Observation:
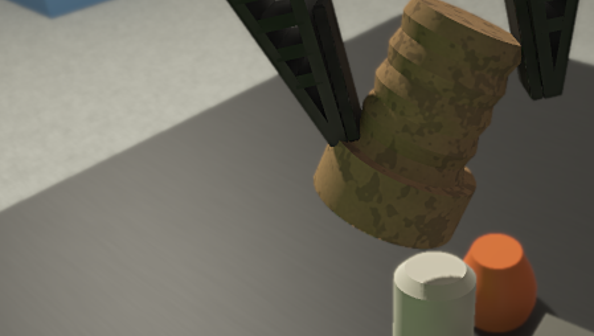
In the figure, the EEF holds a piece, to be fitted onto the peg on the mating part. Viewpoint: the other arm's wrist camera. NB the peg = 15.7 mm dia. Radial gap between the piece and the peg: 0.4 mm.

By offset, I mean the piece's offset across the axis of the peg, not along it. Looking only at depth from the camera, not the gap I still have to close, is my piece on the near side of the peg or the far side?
It's on the near side.

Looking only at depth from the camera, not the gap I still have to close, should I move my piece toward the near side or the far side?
Toward the far side.

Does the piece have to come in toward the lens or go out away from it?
out

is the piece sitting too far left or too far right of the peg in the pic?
too far left

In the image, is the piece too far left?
Yes

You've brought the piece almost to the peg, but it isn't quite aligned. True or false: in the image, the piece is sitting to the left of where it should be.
True

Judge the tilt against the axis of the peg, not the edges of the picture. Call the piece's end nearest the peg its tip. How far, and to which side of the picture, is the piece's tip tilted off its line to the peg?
22° to the left

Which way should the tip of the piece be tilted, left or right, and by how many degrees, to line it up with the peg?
Right, 22 degrees

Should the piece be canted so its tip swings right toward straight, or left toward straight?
Right

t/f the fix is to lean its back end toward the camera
true

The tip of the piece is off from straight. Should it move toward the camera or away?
away
